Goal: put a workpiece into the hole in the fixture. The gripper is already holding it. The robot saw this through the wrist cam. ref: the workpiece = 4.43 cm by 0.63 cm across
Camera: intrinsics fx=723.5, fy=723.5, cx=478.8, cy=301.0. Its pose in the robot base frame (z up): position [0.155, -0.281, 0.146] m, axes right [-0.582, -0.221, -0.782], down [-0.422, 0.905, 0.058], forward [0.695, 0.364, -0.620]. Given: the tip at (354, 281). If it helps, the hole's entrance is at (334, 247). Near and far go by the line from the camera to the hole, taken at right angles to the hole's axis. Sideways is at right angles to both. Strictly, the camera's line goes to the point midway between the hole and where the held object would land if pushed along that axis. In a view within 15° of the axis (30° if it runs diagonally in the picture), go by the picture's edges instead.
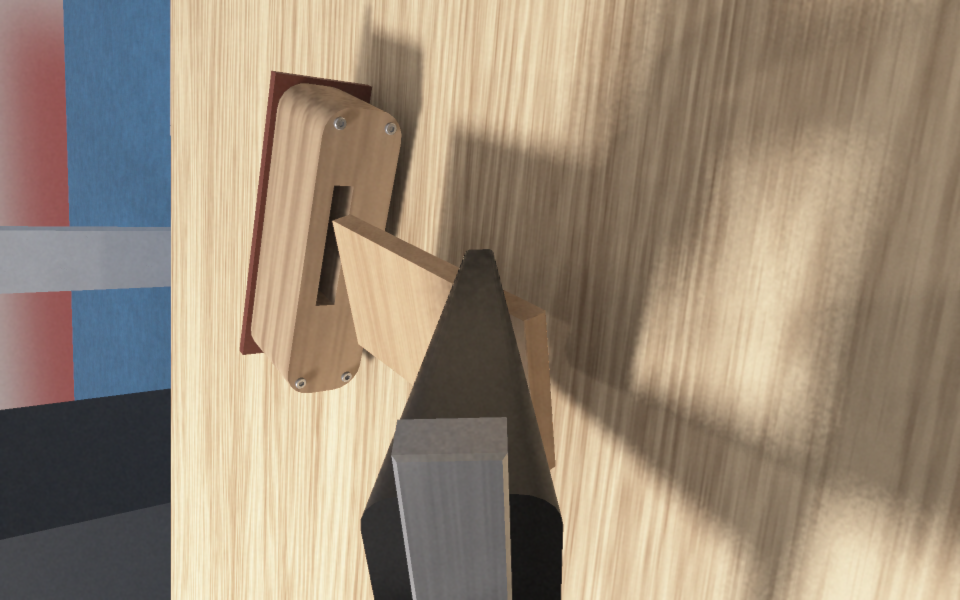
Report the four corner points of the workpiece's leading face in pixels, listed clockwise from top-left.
(332, 220), (350, 214), (374, 336), (358, 343)
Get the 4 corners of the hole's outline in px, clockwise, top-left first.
(334, 185), (353, 186), (334, 304), (315, 306)
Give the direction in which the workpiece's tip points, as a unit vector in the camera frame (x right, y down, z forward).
[-0.60, -0.32, 0.73]
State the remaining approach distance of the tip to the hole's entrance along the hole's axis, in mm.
28.8 mm
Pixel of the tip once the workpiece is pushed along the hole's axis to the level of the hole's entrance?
(316, 248)
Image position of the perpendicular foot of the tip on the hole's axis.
(373, 280)
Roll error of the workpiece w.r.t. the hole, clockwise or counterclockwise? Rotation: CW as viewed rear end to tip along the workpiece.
Counterclockwise
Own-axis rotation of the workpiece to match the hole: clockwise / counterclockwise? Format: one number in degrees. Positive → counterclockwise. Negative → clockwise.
-18.6
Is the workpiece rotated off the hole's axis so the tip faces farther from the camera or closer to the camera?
Farther
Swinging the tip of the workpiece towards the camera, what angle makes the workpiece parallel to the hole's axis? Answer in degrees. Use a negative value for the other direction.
3.6
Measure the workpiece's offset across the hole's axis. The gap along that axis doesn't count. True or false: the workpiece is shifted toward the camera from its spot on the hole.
True
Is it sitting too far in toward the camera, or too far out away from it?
Too far in toward the camera
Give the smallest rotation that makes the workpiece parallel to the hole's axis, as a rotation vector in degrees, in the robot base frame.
[0, 0, -6]
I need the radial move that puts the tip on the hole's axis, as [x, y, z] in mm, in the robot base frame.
[0.0, -0.2, -6.9]
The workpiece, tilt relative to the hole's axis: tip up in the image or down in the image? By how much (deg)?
5.0 degrees down
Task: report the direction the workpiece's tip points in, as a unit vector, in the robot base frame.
[0.99, 0.11, 0.00]
